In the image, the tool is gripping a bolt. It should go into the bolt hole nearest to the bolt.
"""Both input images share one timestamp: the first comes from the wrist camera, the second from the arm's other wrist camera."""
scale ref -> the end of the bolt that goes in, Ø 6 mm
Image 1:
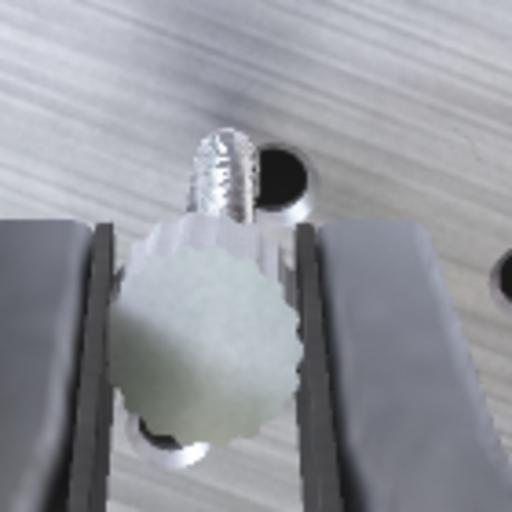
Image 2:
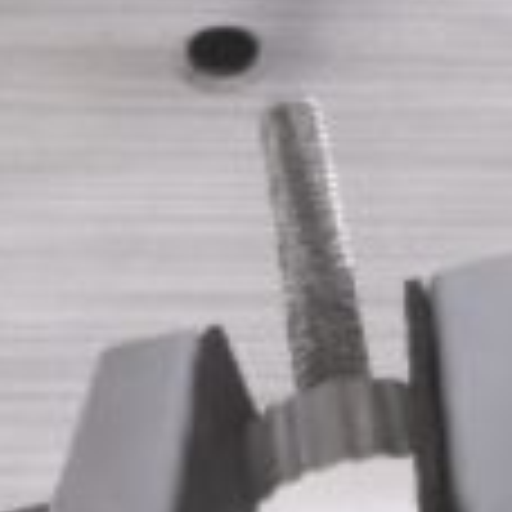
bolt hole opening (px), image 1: (274,185)
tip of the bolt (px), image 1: (228,159)
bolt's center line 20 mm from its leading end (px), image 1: (213,262)
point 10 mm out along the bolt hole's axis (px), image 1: (280,245)
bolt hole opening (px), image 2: (222,60)
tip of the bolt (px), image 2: (289,114)
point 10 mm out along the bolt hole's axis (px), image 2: (221,153)
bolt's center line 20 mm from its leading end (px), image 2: (326,335)
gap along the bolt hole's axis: 3.7 mm
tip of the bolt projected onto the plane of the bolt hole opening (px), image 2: (288,82)
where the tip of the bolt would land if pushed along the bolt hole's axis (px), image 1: (227,139)

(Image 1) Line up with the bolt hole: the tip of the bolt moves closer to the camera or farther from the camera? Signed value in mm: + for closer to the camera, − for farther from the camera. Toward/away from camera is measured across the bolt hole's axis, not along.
-5.0

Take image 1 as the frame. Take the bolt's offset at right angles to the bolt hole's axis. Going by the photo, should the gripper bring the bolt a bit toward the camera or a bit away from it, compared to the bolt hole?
A bit away from the camera, 5.0 mm.

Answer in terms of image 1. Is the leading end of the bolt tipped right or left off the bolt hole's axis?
right

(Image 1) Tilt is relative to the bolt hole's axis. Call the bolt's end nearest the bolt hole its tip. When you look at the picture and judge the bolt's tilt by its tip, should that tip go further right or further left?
The tip should go further left.

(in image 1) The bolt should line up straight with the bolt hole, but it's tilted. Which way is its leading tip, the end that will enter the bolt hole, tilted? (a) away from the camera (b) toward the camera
a

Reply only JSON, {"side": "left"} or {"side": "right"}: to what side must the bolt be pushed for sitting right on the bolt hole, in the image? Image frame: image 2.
{"side": "left"}

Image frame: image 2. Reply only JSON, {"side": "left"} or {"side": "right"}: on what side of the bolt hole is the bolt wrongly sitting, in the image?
{"side": "right"}

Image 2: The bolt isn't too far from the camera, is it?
Yes, it is.

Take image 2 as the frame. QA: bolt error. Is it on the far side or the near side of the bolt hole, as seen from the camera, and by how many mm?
Far side, 3.2 mm
